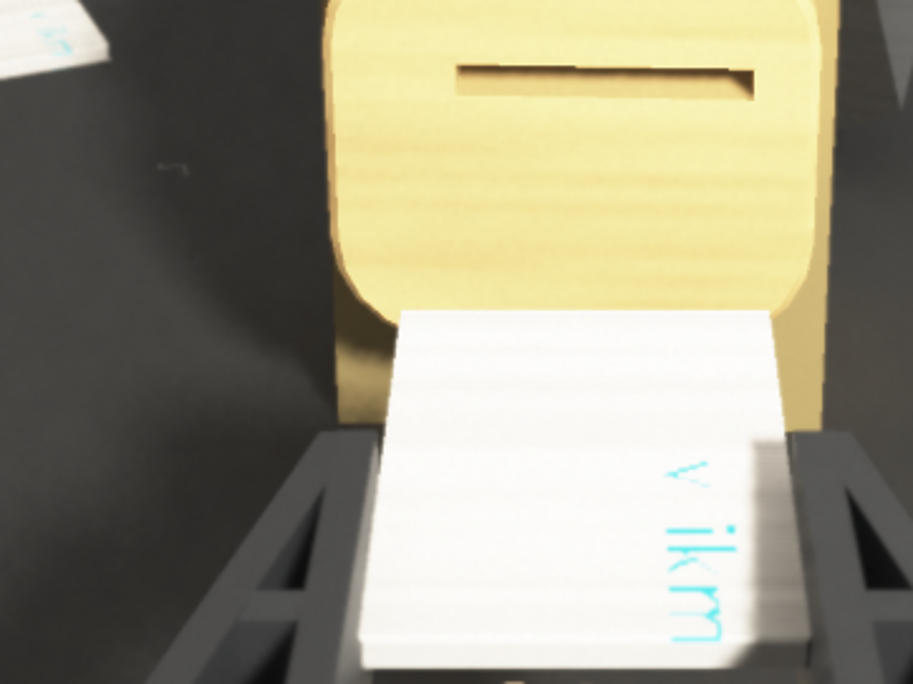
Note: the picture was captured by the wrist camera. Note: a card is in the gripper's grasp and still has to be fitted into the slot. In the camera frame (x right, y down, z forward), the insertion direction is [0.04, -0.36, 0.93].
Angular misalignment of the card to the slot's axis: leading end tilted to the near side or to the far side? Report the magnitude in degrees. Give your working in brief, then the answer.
If it were straight, the card would be seen about 30° from end-on
It's seen about 33° from end-on
Its back end leans 33 - 30 = 3° to the far side, so its leading end points to the near side
Final answer: Near side, 3°

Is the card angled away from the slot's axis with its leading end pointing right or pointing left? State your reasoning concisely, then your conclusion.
Leading end at x=585, y=322
30 mm back along its center line: x=585, y=629
If it were straight, that would be at x=563, y=600
The difference has a component of 23.8 px right
At about 18.57 px/mm, that's 23.8 / 18.57 = 1.3 mm
Its back end leans asin(1.3 / 30) = 2° that way, so its leading end points left
Final answer: Left

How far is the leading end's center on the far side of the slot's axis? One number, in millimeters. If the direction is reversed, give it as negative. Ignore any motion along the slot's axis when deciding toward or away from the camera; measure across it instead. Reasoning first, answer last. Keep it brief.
Leading end at x=585, y=322, slot at x=604, y=82
Gap along the axis ≈ 41.8 mm
Pushed straight in, it lands at x=604, y=68
Its miss has a component of 13.5 px to the near side
Scale that way ≈ 11.14 px/mm
Offset = 13.5 / 11.14 = 1.2 mm
Final answer: -1.2

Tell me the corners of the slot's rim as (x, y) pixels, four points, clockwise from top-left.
x=454, y=64, x=754, y=69, x=753, y=100, x=455, y=95

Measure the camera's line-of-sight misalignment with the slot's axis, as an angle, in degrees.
24°

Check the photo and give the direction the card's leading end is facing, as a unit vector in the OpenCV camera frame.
[0.00, -0.41, 0.91]
